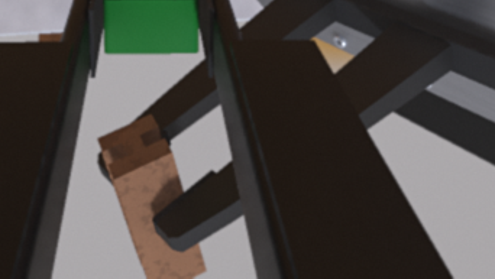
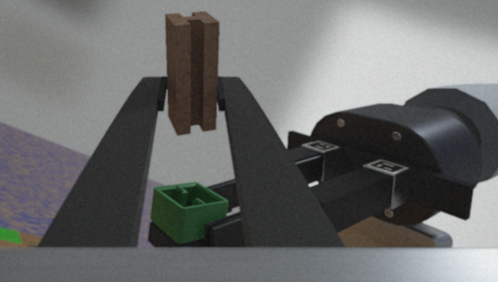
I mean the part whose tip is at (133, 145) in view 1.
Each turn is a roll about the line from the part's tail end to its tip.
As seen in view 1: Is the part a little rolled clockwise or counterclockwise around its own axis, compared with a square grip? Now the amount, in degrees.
Clockwise, 15.9°
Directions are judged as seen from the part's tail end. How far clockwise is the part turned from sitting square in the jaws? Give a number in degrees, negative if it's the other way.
-15.9
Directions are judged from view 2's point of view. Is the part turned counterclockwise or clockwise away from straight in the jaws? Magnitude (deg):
Counterclockwise, 15.9°
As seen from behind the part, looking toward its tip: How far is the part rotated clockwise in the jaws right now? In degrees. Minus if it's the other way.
-15.9
